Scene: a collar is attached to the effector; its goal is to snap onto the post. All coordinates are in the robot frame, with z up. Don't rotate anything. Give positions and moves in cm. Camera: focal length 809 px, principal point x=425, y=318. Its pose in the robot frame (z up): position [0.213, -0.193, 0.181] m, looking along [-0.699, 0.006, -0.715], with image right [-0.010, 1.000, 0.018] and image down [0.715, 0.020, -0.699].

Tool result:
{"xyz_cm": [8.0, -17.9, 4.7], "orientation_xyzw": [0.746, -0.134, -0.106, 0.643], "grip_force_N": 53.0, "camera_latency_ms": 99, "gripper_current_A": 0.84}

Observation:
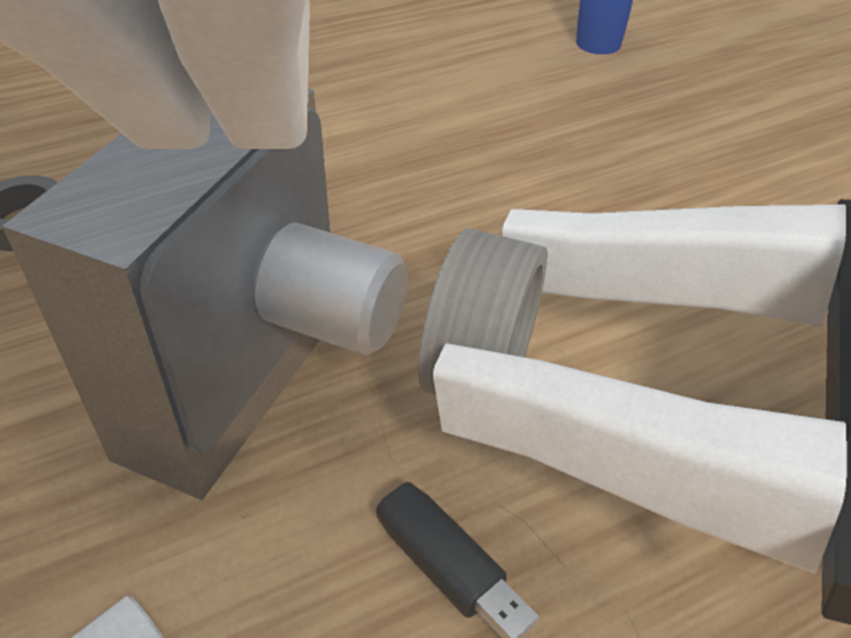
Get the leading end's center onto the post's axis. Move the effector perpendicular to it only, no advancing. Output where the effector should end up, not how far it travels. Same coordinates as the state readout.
[8.4, -18.1, 4.7]

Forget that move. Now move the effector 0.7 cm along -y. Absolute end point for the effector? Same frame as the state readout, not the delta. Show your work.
Now at [8.0, -17.9, 4.7]
Move by [0.0, -0.7, 0.0]
x: 8.0 + 0.0 = 8.0
y: -17.9 - 0.7 = -18.6
z: 4.7 + 0.0 = 4.7
Final answer: [8.0, -18.6, 4.7]
